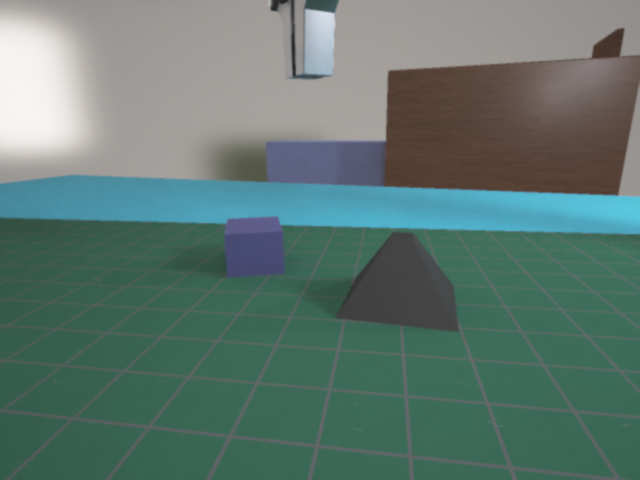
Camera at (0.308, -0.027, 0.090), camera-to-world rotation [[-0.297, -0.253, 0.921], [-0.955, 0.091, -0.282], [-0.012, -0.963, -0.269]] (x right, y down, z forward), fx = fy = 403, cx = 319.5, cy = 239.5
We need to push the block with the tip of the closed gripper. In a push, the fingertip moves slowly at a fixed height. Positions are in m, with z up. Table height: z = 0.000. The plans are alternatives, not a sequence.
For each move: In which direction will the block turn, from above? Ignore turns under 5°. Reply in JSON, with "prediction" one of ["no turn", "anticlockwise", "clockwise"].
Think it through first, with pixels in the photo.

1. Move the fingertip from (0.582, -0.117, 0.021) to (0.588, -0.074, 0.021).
Center of mass: (254, 244)
Path: (326, 224) to (268, 227)
Looking along the push, its line passes 0.016 m right of the center of mass.
Pushing on the right turns it counterclockwise.
Answer: {"prediction": "anticlockwise"}

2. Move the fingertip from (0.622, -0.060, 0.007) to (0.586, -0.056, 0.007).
Center of mass: (254, 244)
Path: (244, 236) to (243, 249)
Looking along the push, its line passes 0.008 m right of the center of mass.
Pushing on the right turns it counterclockwise.
Answer: {"prediction": "anticlockwise"}

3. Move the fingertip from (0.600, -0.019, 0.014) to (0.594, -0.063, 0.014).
Center of mass: (254, 244)
Path: (188, 240) to (251, 236)
Looking along the push, its line passes 0.022 m left of the center of mass.
Pushing on the left turns it clockwise.
Answer: {"prediction": "clockwise"}

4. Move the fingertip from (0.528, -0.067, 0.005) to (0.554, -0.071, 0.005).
Center of mass: (254, 244)
Path: (274, 278) to (273, 264)
Looking along the push, its line passes 0.011 m right of the center of mass.
Pushing on the right turns it counterclockwise.
Answer: {"prediction": "anticlockwise"}

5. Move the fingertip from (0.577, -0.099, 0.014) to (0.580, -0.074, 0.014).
Center of mass: (254, 244)
Path: (305, 238) to (269, 240)
Looking along the push, its line passes 0.009 m right of the center of mass.
Pushing on the right turns it counterclockwise.
Answer: {"prediction": "anticlockwise"}

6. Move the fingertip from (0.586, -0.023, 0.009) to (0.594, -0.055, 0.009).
Center of mass: (254, 244)
Path: (195, 252) to (241, 244)
Looking along the push, its line passes 0.023 m left of the center of mass.
Pushing on the left turns it clockwise.
Answer: {"prediction": "clockwise"}
